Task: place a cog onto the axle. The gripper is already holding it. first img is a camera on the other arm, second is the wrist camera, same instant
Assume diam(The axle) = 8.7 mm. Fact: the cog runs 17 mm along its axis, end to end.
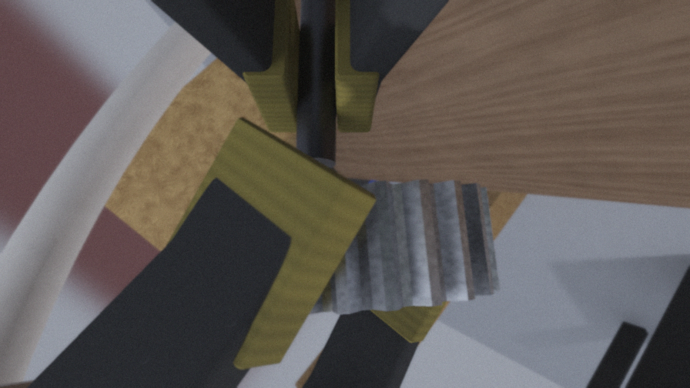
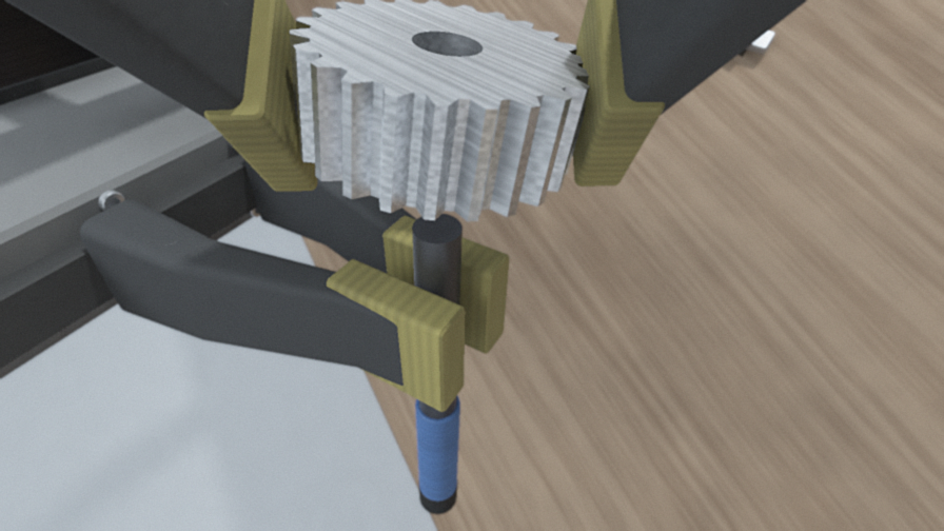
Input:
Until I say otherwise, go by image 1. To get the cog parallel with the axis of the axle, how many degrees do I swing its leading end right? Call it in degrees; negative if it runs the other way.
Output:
5
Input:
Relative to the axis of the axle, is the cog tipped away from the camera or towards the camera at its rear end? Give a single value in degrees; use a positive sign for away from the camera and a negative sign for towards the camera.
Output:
4
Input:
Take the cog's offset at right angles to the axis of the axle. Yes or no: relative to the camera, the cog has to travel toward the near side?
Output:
No
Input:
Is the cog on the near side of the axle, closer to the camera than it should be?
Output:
Yes
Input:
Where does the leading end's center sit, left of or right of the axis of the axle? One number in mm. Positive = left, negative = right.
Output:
-9.2
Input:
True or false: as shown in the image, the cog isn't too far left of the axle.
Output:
True
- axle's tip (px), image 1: [315, 163]
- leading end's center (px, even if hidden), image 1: [360, 203]
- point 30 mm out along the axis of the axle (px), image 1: [312, 307]
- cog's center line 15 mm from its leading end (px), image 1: [366, 281]
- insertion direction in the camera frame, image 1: [0.01, -0.98, 0.22]
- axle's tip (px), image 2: [437, 227]
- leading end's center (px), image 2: [436, 143]
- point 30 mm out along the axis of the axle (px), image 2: [436, 54]
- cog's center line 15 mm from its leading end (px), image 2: [445, 58]
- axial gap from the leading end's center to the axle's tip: 10.0 mm
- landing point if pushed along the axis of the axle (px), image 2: [436, 191]
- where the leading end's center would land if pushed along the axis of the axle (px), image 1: [359, 154]
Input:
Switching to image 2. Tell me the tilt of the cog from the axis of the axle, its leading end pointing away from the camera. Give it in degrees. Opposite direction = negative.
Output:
-2
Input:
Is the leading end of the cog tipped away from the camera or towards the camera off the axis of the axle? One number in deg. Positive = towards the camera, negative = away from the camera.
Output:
2
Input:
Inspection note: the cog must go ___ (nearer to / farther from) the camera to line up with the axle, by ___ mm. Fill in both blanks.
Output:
Nearer to, 11.3 mm
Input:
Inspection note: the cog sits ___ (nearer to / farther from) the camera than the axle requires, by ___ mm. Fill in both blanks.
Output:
Farther from, 11.3 mm
